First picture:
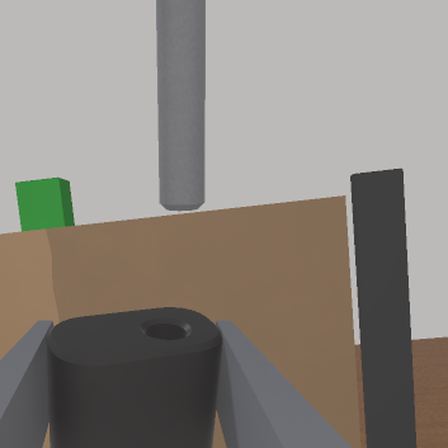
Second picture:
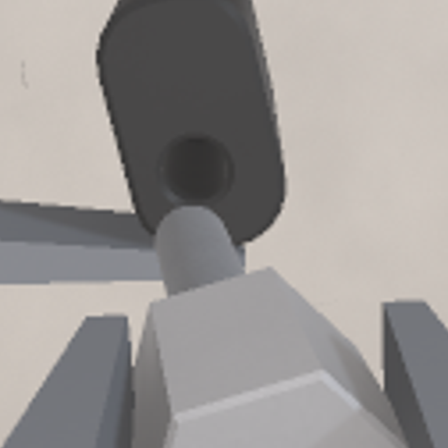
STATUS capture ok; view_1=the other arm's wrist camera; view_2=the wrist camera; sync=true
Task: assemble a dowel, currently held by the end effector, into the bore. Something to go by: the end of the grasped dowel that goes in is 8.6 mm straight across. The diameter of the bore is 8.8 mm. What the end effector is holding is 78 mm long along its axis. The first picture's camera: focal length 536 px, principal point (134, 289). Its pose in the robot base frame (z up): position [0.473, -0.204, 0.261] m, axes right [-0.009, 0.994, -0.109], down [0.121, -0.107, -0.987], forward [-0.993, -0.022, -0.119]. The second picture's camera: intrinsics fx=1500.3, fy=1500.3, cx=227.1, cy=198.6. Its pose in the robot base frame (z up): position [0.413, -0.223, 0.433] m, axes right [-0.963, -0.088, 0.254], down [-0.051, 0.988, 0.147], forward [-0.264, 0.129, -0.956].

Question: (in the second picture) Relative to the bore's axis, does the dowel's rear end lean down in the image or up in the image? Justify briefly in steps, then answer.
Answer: Tip at (190, 238)
50 mm back along its center line: (237, 378)
If it were straight, that would be at (176, 406)
The difference has a component of 25.8 px up in the image
At about 10.76 px/mm, that's 25.8 / 10.76 = 2.4 mm
Its rear end leans asin(2.4 / 50) = 3° that way, so its tip points down in the image
Answer: up

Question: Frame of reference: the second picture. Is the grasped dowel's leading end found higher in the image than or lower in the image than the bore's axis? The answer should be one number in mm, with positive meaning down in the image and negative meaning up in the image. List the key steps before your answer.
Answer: Tip at (190, 238), bore at (195, 171)
Gap along the axis ≈ 25.1 mm
Pushed straight in, it lands at (195, 184)
Its miss has a component of 12.8 px down in the image
Scale that way ≈ 7.19 px/mm
Offset = 12.8 / 7.19 = 1.8 mm
Answer: +1.8

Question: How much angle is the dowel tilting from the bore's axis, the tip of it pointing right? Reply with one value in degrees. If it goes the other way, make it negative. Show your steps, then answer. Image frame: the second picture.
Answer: Tip at (190, 238)
50 mm back along its center line: (237, 378)
If it were straight, that would be at (176, 406)
The difference has a component of 61.5 px right
At about 11.57 px/mm, that's 61.5 / 11.57 = 5.3 mm
Its rear end leans asin(5.3 / 50) = 6° that way, so its tip points left
Answer: -6

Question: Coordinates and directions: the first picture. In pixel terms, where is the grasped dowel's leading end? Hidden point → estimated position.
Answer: (182, 209)

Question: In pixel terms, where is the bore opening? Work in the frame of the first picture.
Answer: (166, 328)

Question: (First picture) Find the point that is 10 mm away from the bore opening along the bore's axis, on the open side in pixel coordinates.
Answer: (168, 283)

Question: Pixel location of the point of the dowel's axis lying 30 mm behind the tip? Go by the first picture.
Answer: (180, 38)

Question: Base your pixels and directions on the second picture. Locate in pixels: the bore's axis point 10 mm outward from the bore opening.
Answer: (193, 191)

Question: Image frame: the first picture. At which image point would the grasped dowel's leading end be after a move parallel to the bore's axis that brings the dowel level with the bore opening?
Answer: (174, 328)

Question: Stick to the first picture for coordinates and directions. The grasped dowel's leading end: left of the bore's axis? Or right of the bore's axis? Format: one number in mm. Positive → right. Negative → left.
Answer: +1.8

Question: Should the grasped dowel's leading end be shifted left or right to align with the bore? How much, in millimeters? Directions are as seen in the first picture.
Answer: left, 1.8 mm

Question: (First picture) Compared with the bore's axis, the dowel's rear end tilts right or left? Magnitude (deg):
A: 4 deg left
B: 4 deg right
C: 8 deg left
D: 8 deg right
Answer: A

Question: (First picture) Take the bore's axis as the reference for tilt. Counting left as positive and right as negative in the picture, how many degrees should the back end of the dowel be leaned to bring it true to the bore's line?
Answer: -4°

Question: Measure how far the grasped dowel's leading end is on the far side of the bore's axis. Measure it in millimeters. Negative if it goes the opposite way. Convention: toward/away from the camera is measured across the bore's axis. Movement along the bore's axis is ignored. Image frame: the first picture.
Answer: +0.3

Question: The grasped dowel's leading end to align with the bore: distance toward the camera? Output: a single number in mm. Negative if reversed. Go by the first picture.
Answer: +0.3
